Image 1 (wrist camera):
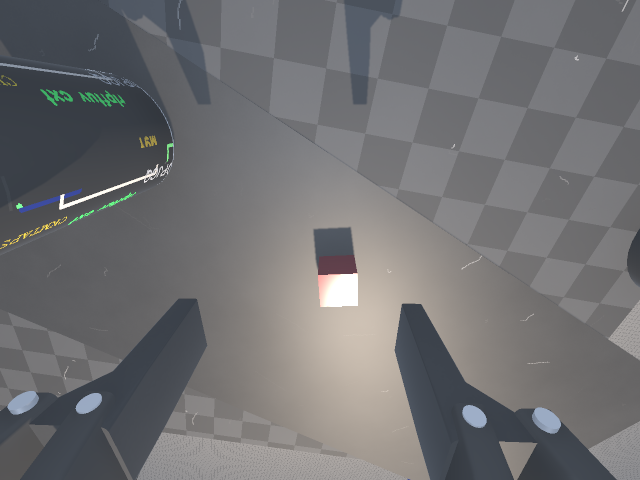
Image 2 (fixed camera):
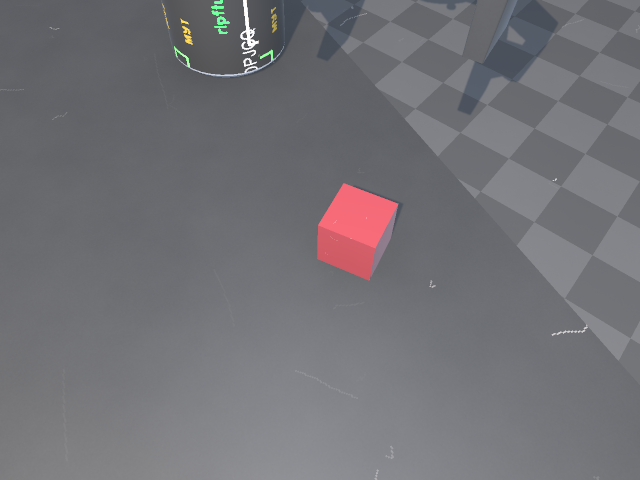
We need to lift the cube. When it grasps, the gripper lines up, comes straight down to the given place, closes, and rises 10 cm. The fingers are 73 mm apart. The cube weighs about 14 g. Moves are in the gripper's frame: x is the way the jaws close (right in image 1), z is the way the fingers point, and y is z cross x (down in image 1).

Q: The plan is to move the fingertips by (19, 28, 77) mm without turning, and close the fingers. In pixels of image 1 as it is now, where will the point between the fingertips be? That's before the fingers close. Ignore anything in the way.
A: (340, 278)

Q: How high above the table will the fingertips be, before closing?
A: 17 mm

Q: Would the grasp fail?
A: No
